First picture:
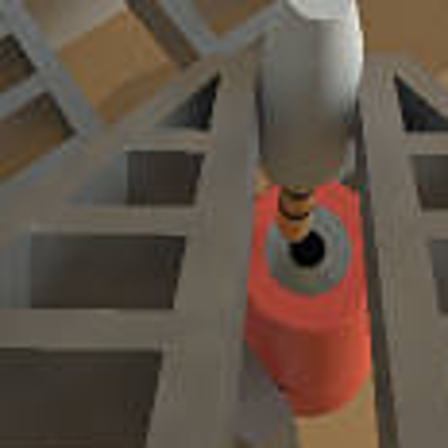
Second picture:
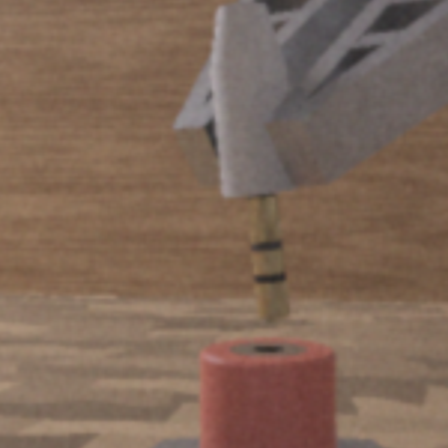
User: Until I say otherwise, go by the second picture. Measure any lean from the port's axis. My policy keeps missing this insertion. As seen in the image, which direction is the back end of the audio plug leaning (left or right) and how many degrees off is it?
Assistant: Left, 6 degrees

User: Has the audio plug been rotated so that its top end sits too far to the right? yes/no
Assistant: no

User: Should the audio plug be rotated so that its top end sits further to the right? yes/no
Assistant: yes

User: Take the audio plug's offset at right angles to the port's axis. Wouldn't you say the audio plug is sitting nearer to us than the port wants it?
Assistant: Yes

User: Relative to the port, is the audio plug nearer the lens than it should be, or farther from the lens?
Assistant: Nearer

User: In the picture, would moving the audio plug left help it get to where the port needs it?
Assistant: Yes
